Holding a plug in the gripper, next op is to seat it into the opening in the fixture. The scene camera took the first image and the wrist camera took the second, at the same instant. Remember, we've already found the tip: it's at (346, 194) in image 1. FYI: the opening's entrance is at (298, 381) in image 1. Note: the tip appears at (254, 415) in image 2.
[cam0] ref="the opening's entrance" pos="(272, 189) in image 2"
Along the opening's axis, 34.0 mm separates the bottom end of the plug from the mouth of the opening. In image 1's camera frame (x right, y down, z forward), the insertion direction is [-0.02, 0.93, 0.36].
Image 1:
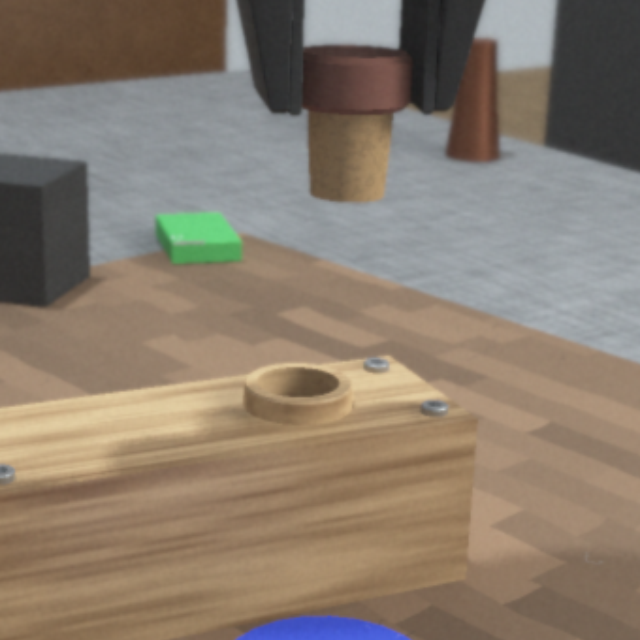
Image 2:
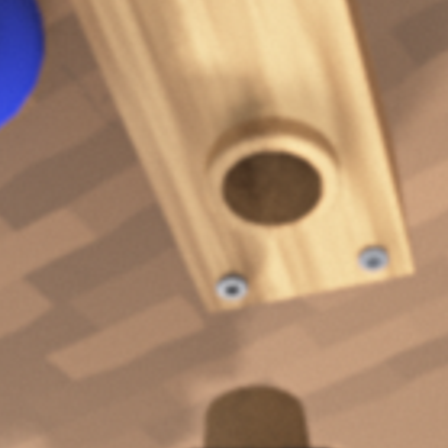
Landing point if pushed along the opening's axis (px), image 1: (339, 386)
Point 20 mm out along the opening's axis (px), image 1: (301, 271)
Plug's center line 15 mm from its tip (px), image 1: (350, 102)
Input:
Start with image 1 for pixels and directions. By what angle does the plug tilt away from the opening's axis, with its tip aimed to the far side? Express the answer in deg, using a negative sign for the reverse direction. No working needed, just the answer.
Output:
-2
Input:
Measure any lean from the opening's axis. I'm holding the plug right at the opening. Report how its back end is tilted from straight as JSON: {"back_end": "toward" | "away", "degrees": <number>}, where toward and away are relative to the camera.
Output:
{"back_end": "away", "degrees": 2}
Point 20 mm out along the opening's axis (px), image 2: (276, 294)
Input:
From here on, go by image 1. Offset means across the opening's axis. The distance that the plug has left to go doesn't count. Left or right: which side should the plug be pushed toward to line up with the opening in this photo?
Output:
left
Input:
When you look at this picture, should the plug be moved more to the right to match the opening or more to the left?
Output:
left
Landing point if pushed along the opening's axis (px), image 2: (251, 224)
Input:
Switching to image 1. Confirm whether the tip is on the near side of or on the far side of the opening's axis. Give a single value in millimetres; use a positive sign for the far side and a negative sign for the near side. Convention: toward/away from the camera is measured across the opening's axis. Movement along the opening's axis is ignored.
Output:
-2
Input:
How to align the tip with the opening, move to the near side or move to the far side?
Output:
Far side
